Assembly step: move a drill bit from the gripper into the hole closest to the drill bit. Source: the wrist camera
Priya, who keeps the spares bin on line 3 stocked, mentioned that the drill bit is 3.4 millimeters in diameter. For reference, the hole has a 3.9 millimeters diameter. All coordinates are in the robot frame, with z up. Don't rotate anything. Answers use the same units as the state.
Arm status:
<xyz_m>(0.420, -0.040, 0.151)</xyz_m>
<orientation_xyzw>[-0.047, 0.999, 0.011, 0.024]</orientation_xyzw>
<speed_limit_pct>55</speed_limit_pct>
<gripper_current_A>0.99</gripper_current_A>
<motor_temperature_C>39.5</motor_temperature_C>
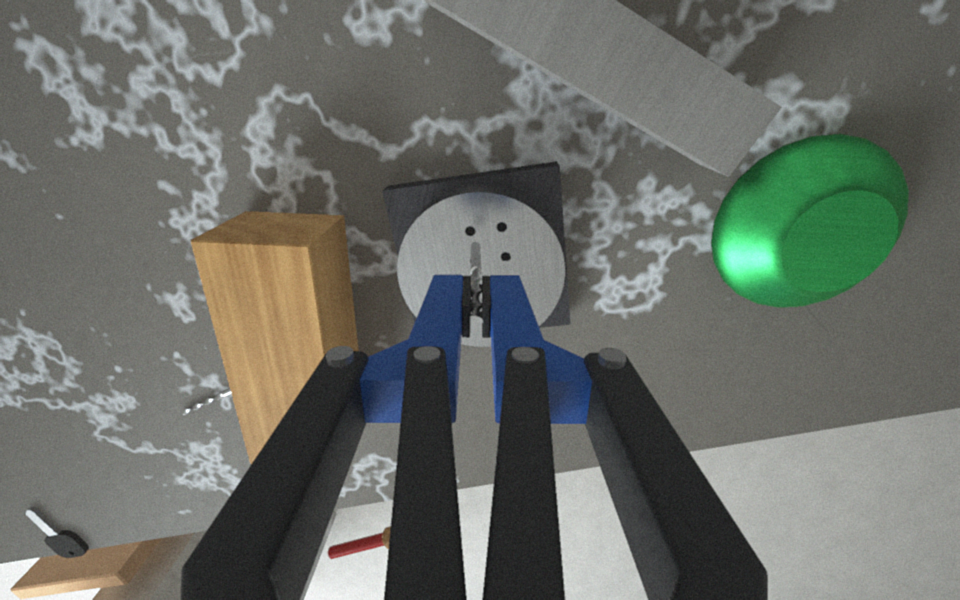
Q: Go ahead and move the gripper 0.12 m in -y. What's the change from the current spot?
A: (0.000, -0.120, 0.000)
